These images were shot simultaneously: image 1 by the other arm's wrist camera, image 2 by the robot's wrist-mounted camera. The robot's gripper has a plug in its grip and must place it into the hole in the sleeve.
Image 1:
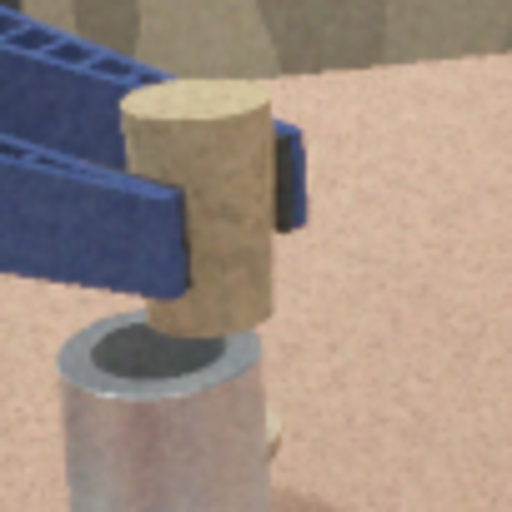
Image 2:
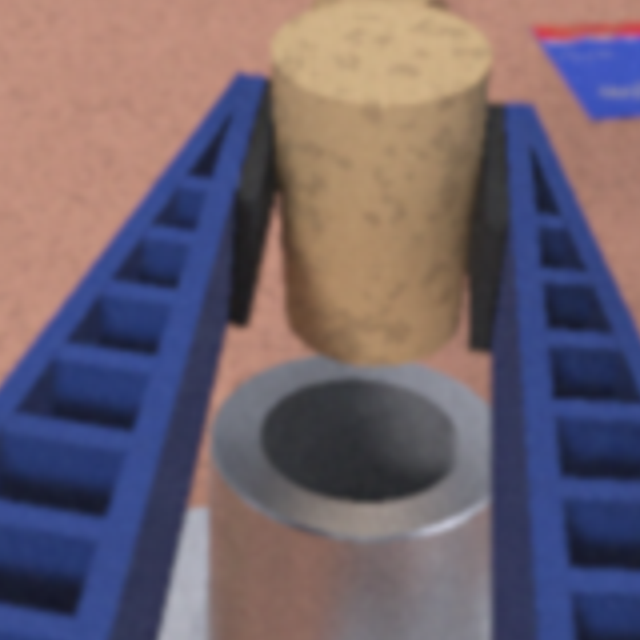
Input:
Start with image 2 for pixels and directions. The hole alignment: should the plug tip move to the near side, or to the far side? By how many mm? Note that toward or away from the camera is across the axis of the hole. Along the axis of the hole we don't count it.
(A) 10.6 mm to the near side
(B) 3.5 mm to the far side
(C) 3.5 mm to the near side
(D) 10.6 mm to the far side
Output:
A
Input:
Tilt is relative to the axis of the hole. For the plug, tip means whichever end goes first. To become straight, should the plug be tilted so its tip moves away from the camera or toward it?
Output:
It should be tilted so its tip moves toward the camera.
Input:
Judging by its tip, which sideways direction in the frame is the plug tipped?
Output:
Right
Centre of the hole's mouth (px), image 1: (158,348)
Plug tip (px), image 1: (210,312)
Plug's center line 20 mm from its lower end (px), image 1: (201,176)
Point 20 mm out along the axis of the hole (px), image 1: (149,219)
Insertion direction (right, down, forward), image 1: [0.05, 0.97, 0.24]
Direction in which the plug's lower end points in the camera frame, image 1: [0.05, 0.98, 0.19]
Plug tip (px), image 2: (373,312)
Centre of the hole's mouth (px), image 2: (360,438)
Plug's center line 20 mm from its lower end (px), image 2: (378,150)
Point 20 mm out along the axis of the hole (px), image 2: (373,278)
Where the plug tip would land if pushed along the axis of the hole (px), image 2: (368,375)
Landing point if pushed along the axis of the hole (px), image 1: (214,367)
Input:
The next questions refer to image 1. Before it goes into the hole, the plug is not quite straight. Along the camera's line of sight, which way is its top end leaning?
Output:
Away from the camera
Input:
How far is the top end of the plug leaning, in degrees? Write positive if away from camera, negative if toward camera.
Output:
+3.0°
